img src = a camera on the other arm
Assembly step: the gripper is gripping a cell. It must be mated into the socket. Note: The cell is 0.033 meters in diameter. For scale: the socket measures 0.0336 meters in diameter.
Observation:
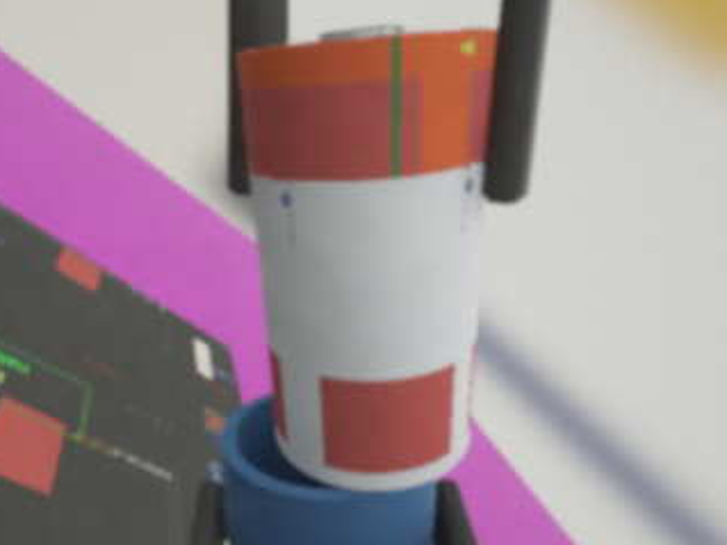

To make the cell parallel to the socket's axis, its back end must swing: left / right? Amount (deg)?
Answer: 2 deg right
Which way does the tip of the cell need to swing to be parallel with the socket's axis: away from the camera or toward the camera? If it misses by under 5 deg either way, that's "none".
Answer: toward
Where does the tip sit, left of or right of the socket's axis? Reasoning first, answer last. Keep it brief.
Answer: Tip at x=369, y=425, socket at x=327, y=431
Gap along the axis ≈ 2.0 mm
Pushed straight in, it lands at x=369, y=435
Its miss has a component of 41.9 px right
Scale that way ≈ 5.65 px/mm
Offset = 41.9 / 5.65 = 7.4 mm
Final answer: right
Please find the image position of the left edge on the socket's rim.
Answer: x=236, y=427
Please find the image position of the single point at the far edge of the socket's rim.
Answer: x=330, y=389
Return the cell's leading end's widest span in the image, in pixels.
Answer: 192
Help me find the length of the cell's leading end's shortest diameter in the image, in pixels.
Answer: 115
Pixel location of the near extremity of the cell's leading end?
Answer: x=373, y=492
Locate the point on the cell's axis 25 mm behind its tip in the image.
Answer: x=367, y=294
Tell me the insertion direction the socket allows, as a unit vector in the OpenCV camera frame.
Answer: [0.03, 0.95, 0.31]
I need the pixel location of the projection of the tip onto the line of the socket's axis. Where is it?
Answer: x=327, y=421
